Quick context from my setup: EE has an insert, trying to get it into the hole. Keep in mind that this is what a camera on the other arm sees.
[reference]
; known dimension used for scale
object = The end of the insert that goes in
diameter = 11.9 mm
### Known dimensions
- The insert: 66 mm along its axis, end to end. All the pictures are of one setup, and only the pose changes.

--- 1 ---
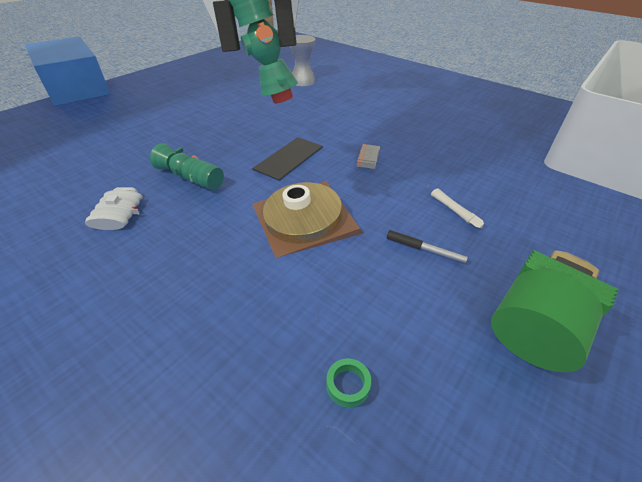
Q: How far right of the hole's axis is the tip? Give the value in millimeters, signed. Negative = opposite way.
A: +1.7
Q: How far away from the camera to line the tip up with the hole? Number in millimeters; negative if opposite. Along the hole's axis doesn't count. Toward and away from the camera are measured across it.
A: -1.0
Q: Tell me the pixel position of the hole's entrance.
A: (296, 192)
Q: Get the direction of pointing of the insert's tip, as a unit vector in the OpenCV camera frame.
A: [0.28, 0.79, 0.54]

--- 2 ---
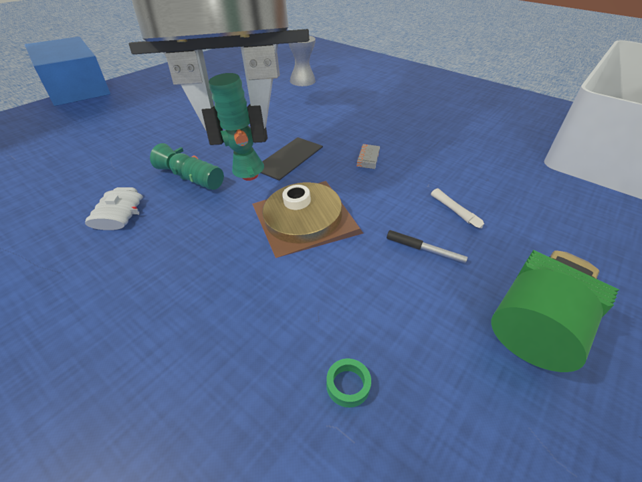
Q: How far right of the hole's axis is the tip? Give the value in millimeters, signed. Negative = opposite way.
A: -28.4
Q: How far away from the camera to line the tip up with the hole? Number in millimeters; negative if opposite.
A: -13.9
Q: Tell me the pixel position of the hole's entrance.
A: (296, 192)
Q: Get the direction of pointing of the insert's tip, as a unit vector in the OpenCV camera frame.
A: [0.07, 0.69, 0.72]

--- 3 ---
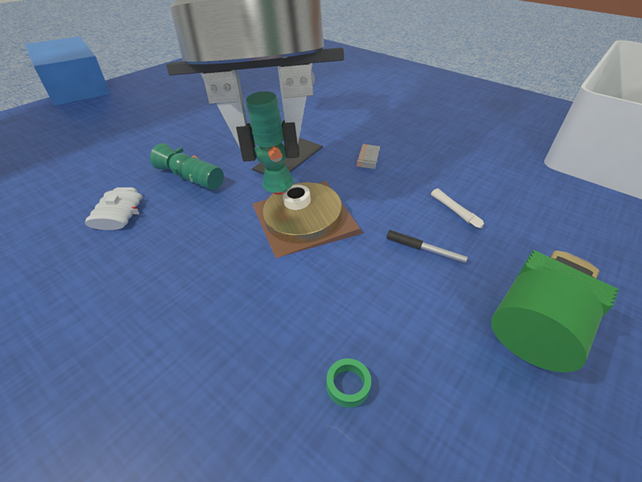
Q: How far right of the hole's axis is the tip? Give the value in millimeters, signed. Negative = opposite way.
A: -10.8
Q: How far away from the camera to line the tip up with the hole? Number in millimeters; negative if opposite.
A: -4.9
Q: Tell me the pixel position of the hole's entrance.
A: (296, 192)
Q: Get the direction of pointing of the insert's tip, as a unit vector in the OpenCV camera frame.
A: [0.07, 0.69, 0.72]

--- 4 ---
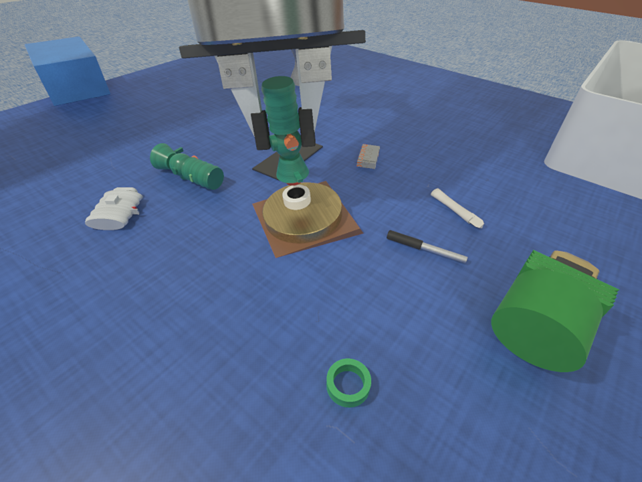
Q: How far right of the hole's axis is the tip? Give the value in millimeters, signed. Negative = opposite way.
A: 0.0
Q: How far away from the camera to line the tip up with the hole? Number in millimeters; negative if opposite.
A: 0.0
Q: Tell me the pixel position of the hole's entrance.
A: (296, 192)
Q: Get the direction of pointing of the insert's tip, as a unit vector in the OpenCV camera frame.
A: [0.07, 0.69, 0.72]

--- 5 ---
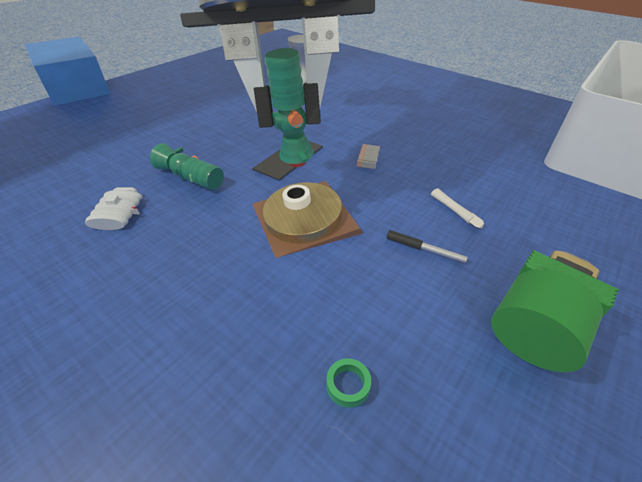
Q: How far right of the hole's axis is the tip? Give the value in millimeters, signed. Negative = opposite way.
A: +4.4
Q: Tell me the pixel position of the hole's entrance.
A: (296, 192)
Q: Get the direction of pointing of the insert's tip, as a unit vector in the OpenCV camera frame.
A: [0.07, 0.69, 0.72]

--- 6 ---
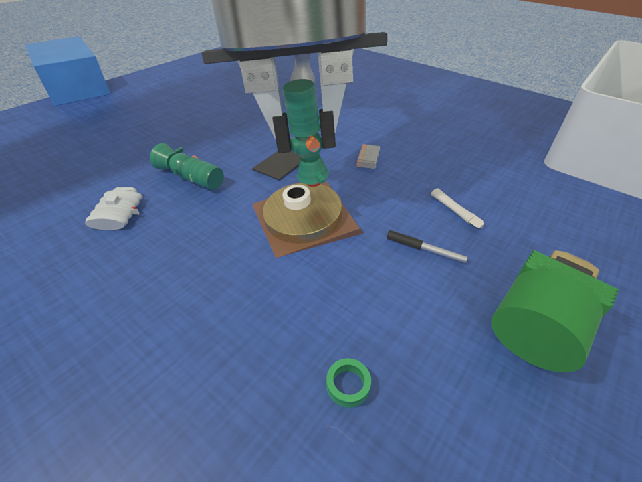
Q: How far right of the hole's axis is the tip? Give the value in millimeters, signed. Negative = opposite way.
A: +13.6
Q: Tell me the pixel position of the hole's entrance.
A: (296, 192)
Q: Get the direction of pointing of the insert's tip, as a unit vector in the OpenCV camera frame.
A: [0.11, 0.69, 0.72]
